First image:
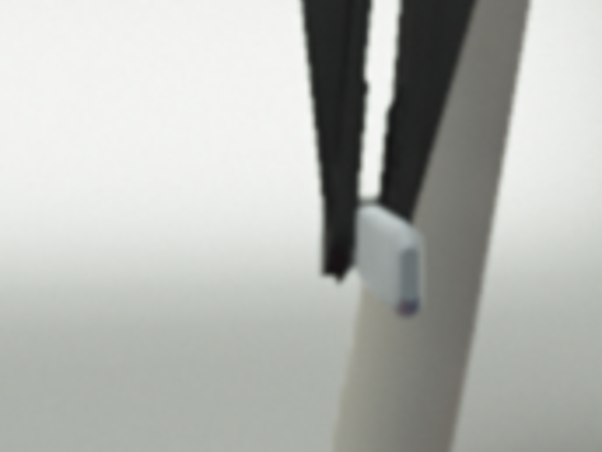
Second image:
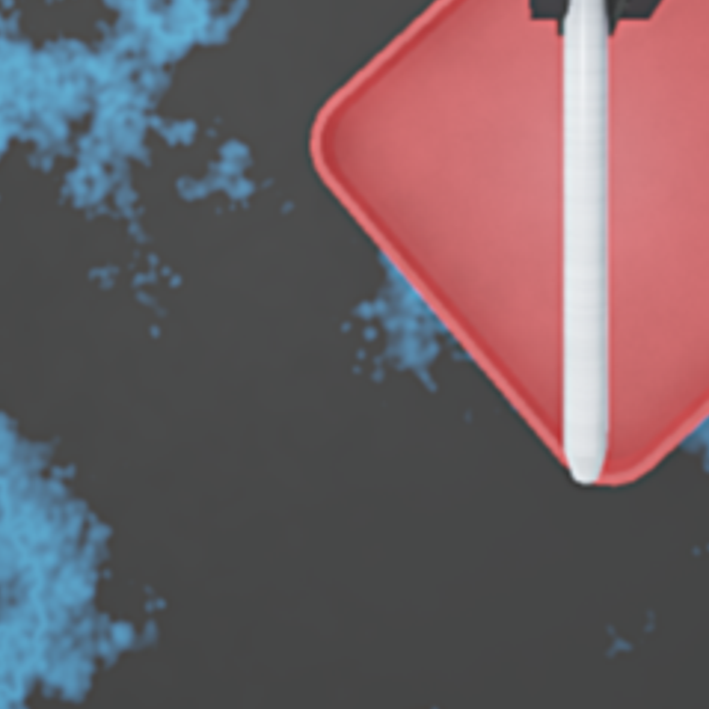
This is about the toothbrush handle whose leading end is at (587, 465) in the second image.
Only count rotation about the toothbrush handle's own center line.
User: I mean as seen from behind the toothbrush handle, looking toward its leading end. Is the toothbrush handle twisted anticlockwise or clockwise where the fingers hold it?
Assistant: clockwise

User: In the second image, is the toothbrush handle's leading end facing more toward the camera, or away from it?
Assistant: away

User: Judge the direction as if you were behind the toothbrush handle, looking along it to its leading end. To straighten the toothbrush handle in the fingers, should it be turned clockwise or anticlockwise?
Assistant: anticlockwise

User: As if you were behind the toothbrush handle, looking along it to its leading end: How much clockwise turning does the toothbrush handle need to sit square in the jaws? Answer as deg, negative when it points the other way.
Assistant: -7

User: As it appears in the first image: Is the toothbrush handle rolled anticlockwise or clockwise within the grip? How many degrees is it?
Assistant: anticlockwise, 7 deg
